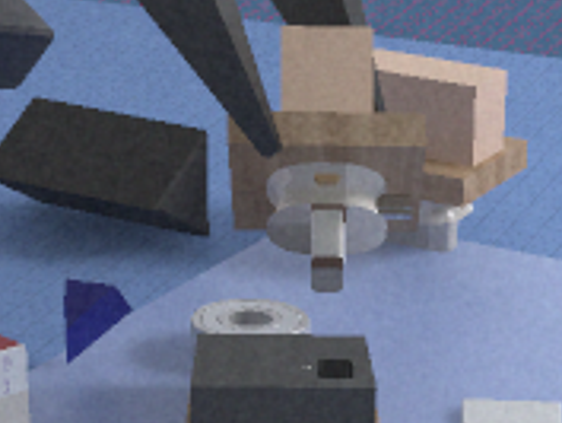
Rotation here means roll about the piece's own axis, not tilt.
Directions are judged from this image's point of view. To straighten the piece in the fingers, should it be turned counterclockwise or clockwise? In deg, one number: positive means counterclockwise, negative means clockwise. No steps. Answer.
+30
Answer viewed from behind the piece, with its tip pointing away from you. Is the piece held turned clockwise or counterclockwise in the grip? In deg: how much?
Counterclockwise, 30°
